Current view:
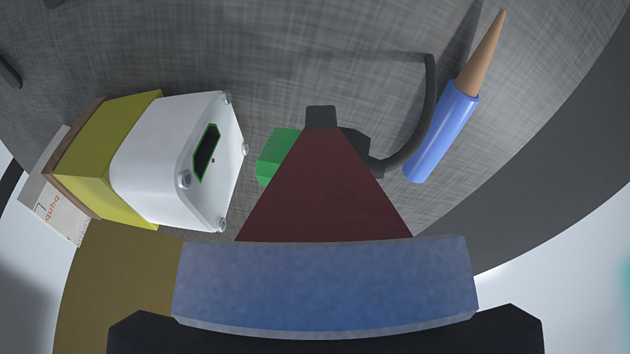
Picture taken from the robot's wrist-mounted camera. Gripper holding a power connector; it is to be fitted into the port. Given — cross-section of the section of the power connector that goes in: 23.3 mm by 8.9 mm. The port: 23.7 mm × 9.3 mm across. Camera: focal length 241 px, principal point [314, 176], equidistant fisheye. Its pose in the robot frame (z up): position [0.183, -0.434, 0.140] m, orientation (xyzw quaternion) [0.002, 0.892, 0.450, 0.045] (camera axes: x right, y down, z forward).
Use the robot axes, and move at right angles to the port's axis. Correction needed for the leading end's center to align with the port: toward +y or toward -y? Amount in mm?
0 mm

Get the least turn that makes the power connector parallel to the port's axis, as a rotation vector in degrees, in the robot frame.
[0, -10, -1]

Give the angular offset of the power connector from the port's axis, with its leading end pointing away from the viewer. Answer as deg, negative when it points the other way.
7

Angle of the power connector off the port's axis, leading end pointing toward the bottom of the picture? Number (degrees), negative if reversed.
-7

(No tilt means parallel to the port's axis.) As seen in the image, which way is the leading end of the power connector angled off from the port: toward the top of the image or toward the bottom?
top

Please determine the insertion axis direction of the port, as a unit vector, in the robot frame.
[1.00, 0.00, 0.00]
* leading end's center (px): [268, 150]
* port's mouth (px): [206, 148]
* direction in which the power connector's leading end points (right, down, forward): [-0.97, -0.17, 0.19]
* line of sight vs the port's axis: 59°

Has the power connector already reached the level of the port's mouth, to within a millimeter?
no
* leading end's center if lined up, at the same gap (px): [269, 148]
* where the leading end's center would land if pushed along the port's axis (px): [205, 150]
